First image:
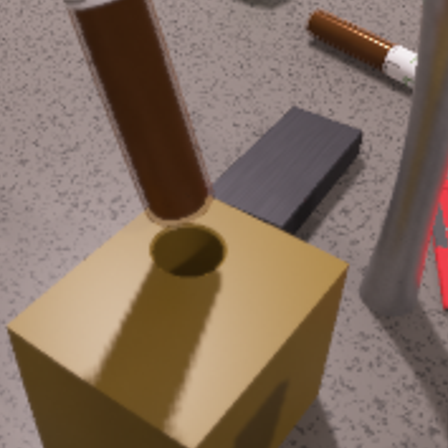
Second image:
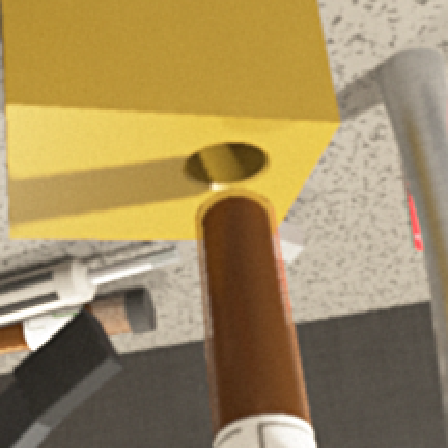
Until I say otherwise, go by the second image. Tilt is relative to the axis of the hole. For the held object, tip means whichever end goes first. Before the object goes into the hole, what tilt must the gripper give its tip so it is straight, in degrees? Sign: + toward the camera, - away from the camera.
+18°
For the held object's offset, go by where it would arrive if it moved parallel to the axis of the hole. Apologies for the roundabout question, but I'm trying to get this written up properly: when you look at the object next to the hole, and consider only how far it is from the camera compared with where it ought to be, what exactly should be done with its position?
Move it farther from the camera
